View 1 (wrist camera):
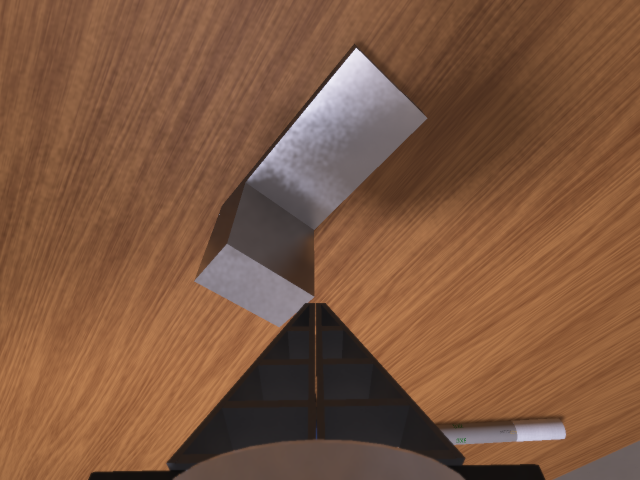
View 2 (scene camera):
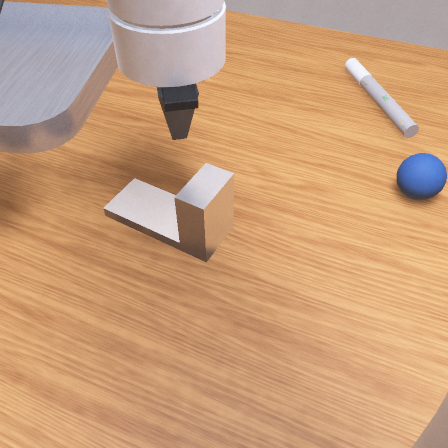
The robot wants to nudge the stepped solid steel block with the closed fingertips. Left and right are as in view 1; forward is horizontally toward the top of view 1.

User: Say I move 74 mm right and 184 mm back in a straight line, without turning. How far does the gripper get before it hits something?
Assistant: All the way
